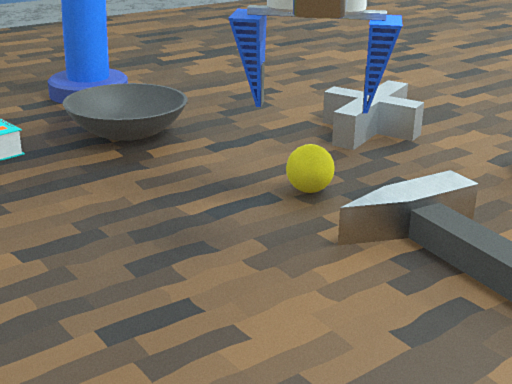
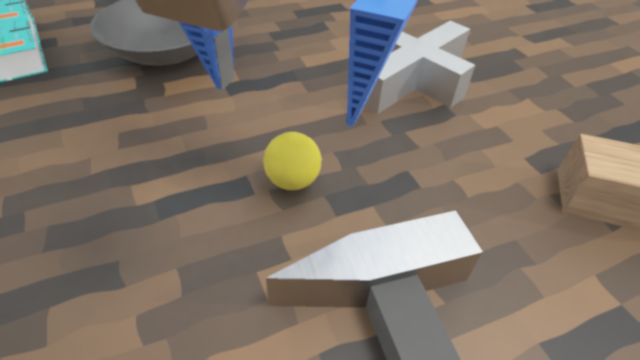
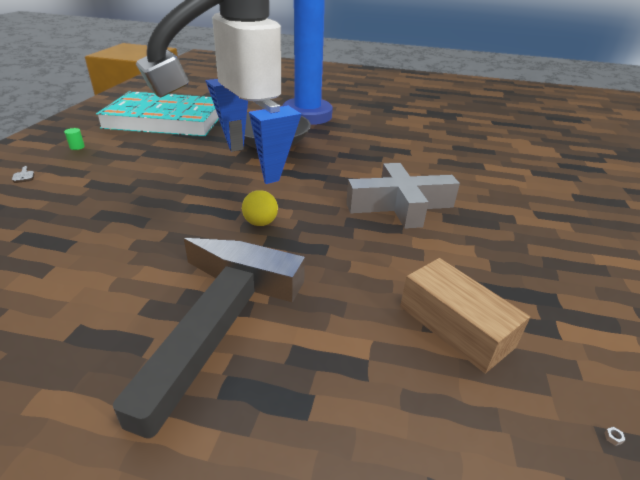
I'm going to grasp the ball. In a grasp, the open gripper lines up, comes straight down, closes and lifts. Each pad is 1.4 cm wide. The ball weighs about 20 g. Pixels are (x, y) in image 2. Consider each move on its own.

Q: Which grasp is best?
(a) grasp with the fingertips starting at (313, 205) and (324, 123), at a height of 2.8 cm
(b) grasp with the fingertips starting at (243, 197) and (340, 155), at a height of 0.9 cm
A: (b)

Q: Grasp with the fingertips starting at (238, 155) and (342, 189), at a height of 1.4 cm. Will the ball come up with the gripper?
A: Yes

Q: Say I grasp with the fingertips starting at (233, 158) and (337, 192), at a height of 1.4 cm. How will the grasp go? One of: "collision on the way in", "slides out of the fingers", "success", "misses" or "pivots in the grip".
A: success

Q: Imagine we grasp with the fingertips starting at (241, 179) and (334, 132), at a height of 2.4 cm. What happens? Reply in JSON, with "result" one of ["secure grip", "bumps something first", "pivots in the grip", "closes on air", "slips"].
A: {"result": "secure grip"}
